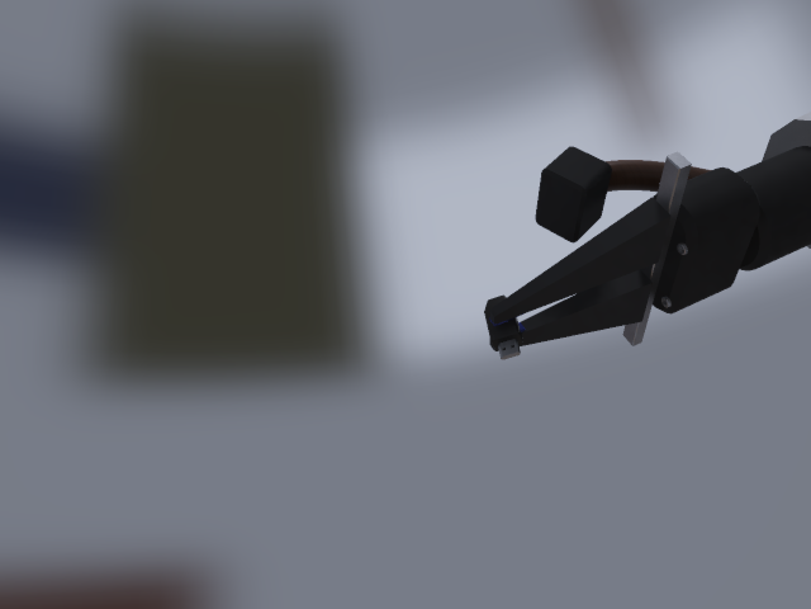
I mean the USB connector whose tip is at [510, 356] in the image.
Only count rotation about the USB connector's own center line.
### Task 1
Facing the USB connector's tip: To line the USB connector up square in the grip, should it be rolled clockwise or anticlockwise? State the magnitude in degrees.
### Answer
16 degrees clockwise
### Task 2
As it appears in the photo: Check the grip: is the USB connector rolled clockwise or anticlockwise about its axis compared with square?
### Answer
Anticlockwise
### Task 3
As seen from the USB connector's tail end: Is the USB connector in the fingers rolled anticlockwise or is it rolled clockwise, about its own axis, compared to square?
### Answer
Clockwise
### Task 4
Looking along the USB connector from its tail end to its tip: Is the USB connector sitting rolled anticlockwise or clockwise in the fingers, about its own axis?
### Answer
Clockwise
